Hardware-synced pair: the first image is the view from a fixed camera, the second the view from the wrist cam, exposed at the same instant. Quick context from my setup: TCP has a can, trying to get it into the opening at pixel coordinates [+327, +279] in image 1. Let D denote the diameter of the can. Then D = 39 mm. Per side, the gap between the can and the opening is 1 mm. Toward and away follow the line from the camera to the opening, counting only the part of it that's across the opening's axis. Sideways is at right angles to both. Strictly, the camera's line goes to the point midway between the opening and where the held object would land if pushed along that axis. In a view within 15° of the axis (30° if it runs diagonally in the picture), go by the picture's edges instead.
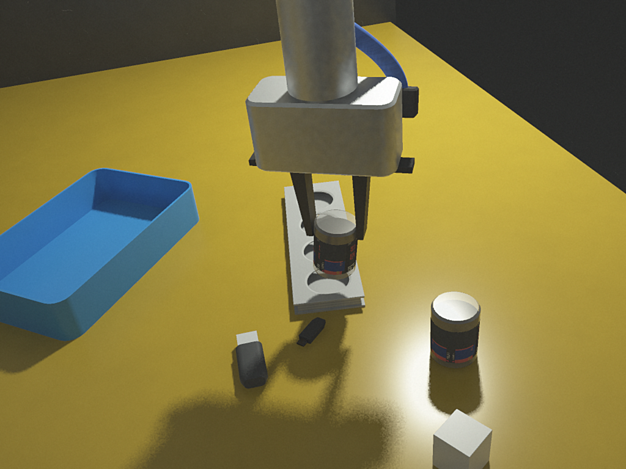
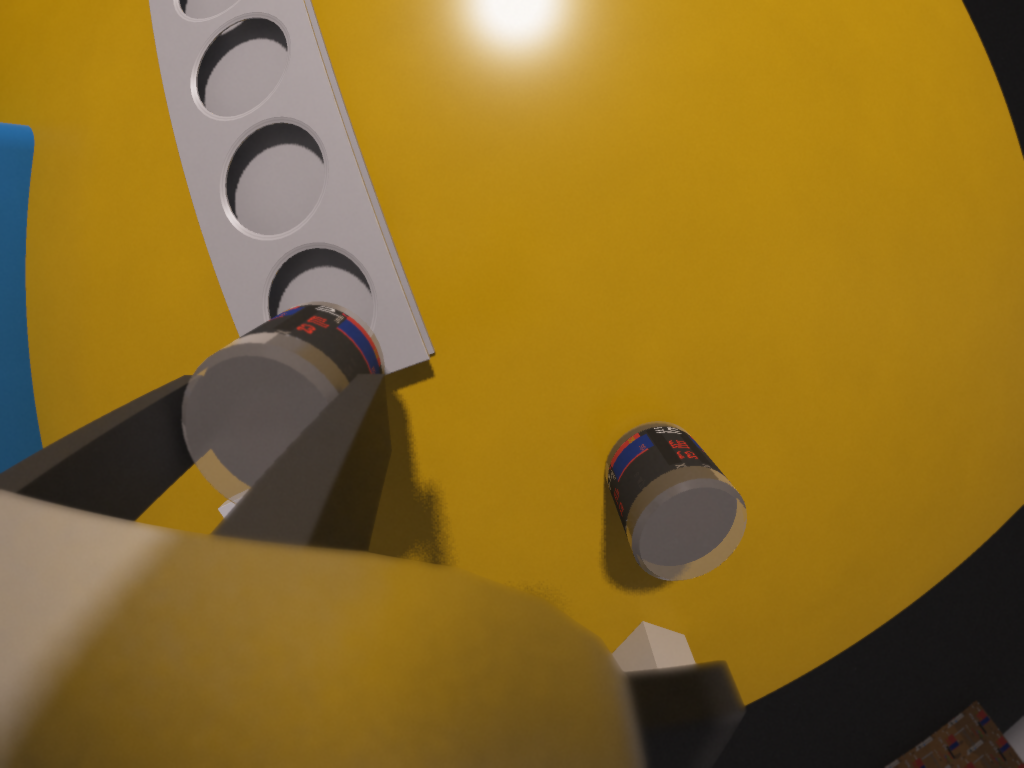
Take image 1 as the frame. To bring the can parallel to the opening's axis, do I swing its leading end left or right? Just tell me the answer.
right
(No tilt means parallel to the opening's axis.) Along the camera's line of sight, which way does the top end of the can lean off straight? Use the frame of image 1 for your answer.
Toward the camera
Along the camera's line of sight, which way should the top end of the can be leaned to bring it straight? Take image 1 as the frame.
Away from the camera
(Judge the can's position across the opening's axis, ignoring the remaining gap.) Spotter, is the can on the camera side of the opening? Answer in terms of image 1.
Yes
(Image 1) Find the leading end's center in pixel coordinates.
[334, 266]
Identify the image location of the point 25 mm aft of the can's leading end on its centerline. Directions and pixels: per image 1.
[335, 245]
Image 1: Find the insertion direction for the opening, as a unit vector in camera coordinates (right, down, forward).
[0.09, 0.82, 0.56]
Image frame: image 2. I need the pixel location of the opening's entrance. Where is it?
[316, 307]
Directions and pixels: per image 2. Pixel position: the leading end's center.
[321, 365]
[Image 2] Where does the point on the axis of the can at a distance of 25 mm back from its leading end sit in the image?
[297, 394]
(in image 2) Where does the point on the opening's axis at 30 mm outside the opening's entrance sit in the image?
[278, 321]
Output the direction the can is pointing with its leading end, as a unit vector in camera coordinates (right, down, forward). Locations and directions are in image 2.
[-0.12, -0.32, 0.94]
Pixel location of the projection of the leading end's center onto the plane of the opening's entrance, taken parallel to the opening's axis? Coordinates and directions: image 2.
[350, 346]
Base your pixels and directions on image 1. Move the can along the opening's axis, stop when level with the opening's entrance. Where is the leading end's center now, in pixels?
[336, 289]
